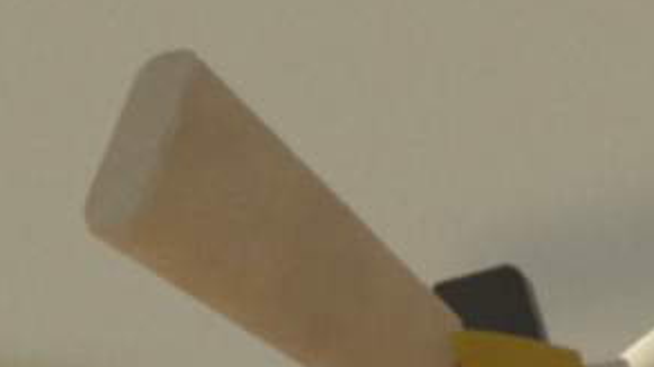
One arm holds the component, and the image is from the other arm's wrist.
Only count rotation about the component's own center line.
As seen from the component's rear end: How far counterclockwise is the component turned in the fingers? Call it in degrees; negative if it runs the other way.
23

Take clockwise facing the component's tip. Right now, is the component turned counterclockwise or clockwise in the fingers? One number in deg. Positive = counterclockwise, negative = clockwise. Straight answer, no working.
-23
